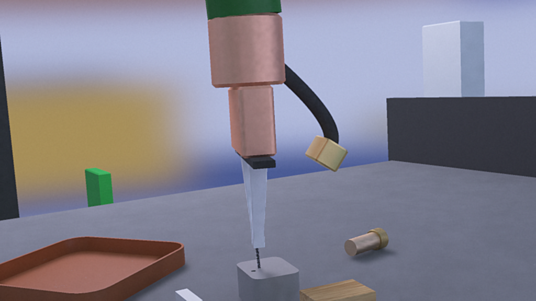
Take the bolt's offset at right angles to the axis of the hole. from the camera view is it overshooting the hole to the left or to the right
to the right
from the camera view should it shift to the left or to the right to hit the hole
to the left
